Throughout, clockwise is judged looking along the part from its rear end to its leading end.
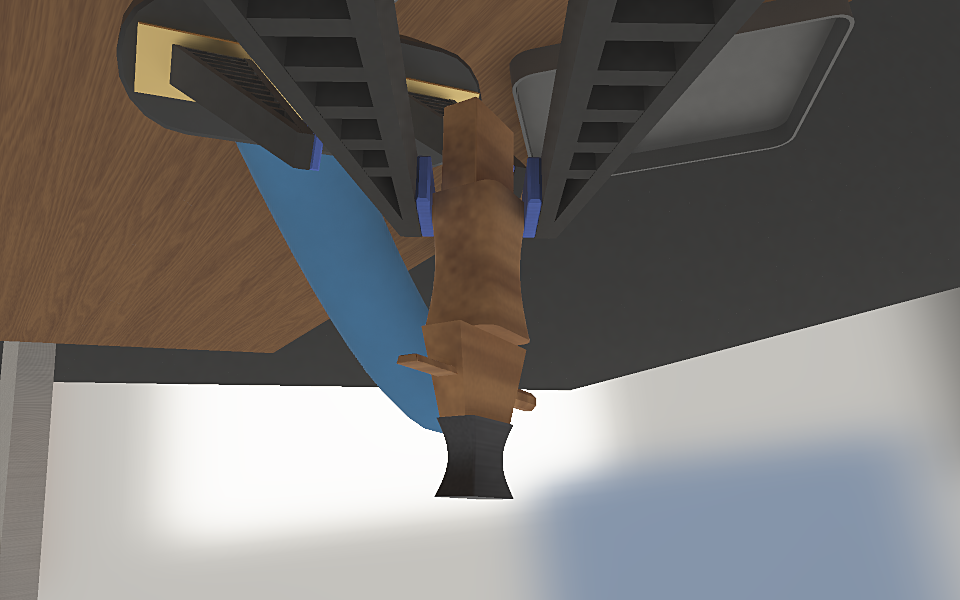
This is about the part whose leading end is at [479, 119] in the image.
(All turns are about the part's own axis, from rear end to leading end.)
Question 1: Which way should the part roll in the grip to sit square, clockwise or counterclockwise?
clockwise

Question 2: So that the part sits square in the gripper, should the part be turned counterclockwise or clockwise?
clockwise
